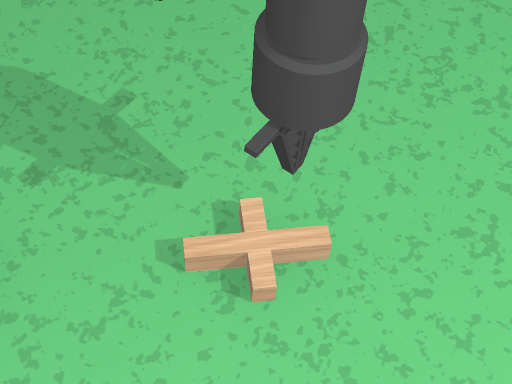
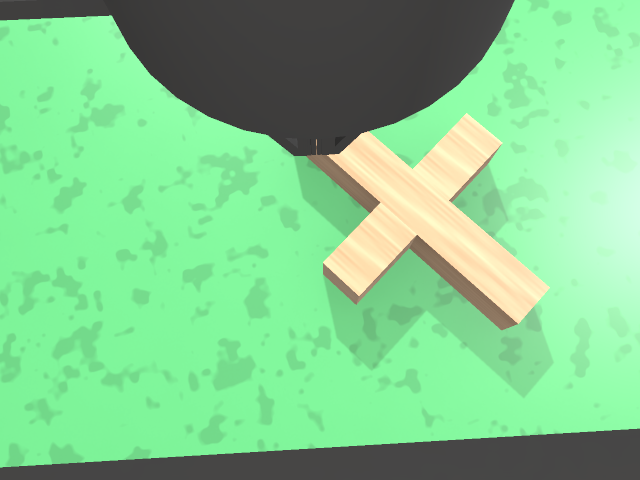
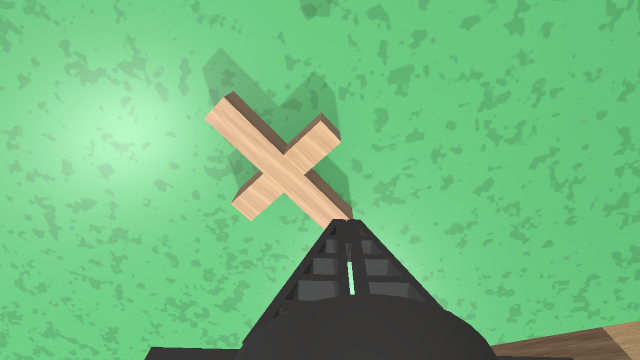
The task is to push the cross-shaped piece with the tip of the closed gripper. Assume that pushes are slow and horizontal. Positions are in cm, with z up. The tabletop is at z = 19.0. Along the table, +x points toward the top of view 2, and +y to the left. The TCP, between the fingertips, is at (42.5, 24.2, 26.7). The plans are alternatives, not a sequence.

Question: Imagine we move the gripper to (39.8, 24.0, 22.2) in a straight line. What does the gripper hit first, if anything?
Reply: Nothing

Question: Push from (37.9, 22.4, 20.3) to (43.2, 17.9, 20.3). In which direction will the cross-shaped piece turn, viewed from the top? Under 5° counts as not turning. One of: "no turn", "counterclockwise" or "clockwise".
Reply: counterclockwise

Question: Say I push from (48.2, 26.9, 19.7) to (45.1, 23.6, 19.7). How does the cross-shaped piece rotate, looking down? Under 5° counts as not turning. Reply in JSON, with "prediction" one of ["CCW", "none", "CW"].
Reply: {"prediction": "none"}

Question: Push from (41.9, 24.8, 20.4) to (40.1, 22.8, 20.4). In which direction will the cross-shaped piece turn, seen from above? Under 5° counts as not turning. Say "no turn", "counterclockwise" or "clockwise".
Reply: counterclockwise

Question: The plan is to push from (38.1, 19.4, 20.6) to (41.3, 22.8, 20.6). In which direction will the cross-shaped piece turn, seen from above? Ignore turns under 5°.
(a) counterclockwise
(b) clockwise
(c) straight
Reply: b

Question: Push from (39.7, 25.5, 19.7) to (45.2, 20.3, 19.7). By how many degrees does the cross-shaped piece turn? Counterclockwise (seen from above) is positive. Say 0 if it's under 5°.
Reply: -26
